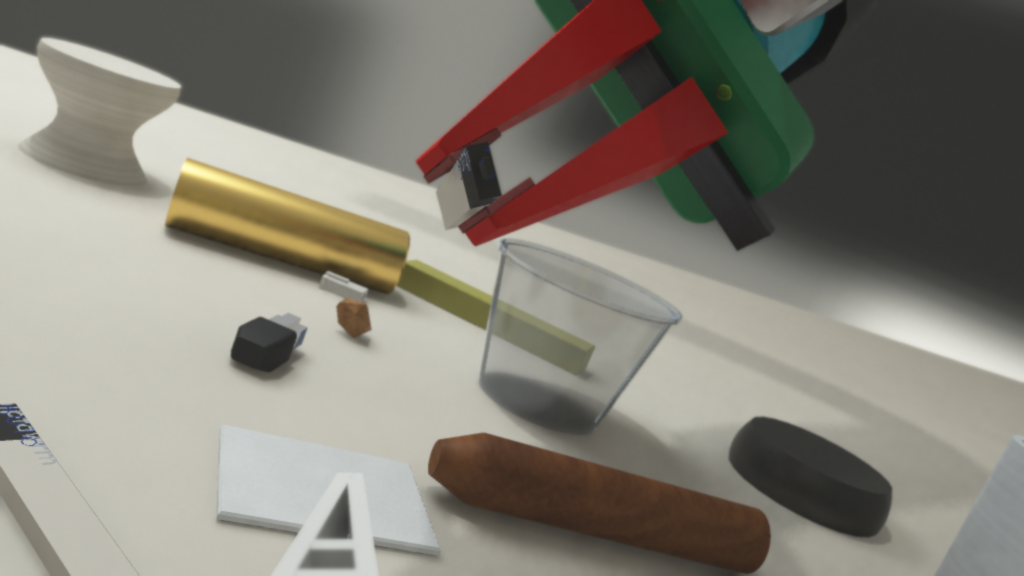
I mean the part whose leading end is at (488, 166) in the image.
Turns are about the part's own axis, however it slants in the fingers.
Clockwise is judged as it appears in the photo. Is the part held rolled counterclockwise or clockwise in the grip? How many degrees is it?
Clockwise, 21°
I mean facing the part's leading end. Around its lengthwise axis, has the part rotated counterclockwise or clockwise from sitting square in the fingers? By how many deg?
Clockwise, 21°
